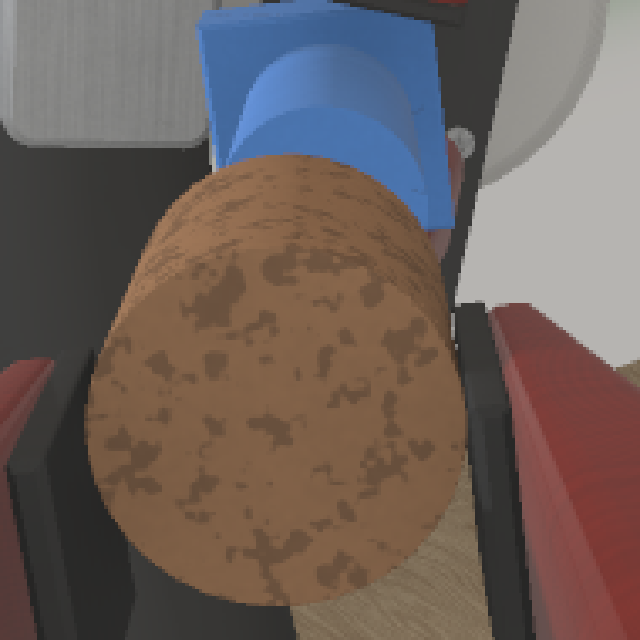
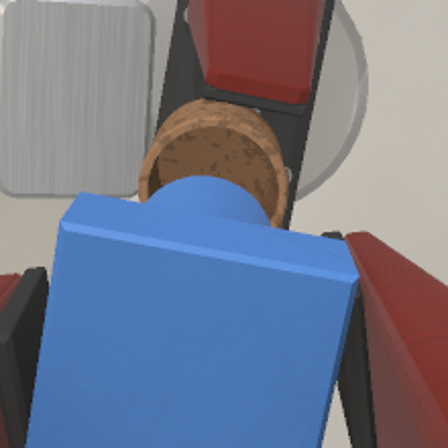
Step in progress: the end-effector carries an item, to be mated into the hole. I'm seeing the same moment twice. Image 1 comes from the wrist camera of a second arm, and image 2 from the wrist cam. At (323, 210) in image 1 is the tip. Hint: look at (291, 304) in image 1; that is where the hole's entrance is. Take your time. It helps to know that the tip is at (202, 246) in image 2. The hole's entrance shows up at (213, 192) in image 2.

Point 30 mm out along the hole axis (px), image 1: (301, 206)
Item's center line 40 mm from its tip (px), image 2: (189, 356)
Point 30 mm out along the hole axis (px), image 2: (208, 241)
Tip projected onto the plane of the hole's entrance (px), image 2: (207, 204)
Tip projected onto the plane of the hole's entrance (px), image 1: (318, 294)

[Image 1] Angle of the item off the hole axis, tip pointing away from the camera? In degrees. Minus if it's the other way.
0

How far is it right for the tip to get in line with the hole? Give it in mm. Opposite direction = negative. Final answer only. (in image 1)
-1.7

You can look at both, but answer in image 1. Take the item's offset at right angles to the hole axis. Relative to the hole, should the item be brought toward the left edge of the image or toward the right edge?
It should be brought toward the left edge.

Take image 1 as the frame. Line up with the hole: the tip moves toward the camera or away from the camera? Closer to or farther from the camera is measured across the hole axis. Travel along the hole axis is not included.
Away

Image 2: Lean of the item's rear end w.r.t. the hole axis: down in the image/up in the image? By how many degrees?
0°
